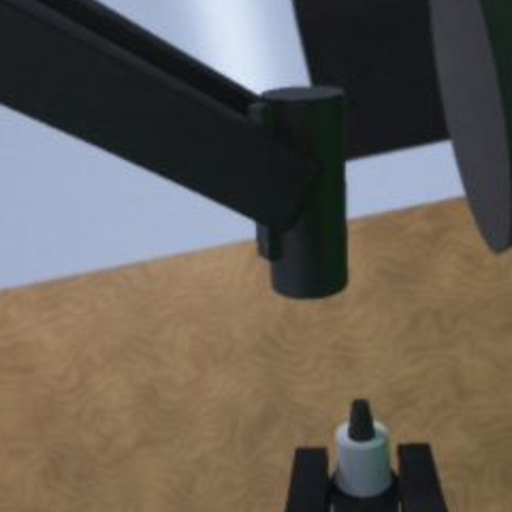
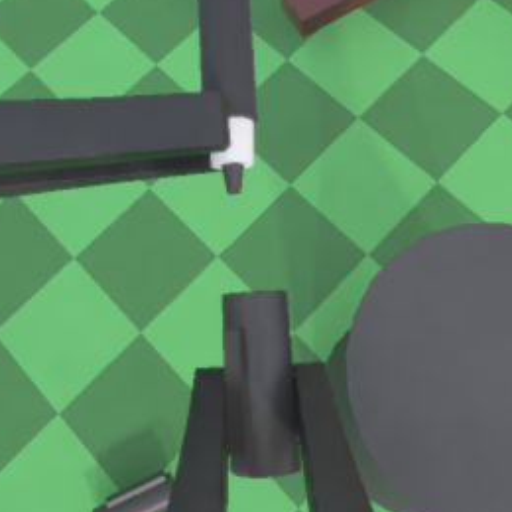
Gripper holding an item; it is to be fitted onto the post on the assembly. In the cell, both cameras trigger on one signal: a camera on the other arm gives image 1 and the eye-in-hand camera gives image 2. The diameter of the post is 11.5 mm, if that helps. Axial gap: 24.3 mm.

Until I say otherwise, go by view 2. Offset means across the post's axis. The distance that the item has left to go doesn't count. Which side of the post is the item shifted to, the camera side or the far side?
The camera side, 8.5 mm.
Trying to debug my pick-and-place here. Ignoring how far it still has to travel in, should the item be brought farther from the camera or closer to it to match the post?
Farther
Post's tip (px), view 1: [360, 403]
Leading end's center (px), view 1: [309, 284]
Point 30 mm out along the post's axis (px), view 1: [353, 261]
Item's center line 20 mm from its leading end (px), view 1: [305, 183]
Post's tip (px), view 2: [234, 193]
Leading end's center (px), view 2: [254, 292]
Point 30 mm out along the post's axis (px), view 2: [240, 320]
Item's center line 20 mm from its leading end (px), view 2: [260, 387]
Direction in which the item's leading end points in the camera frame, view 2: [-0.06, -0.97, 0.25]
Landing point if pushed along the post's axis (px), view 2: [247, 185]
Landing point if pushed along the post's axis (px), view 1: [317, 395]
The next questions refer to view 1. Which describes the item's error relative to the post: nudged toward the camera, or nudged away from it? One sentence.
It's nudged away from the camera.
